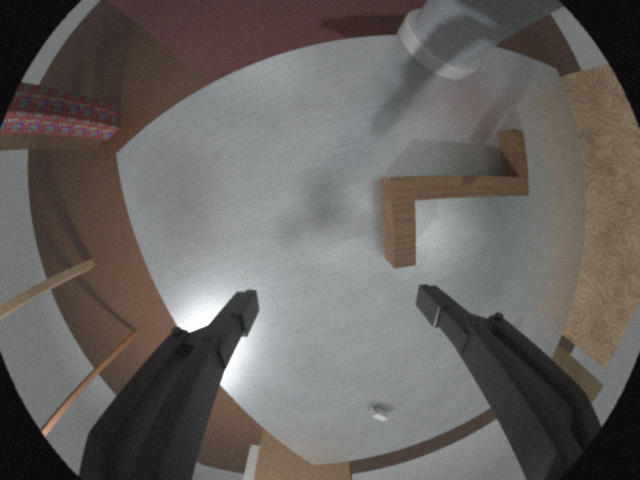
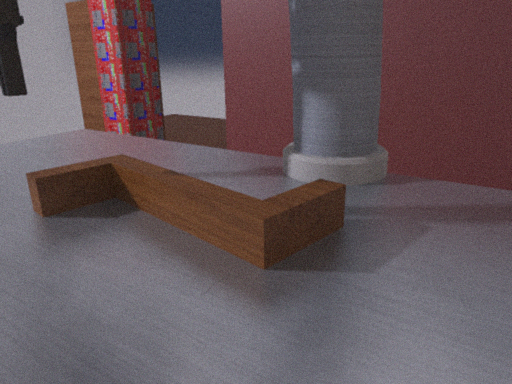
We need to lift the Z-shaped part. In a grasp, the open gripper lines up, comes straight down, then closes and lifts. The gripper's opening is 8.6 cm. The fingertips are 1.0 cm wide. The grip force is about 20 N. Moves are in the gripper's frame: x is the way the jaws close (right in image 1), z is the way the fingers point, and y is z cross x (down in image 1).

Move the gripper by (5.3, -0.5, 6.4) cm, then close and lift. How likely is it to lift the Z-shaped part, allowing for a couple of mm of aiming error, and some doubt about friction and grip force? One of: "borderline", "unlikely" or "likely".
likely
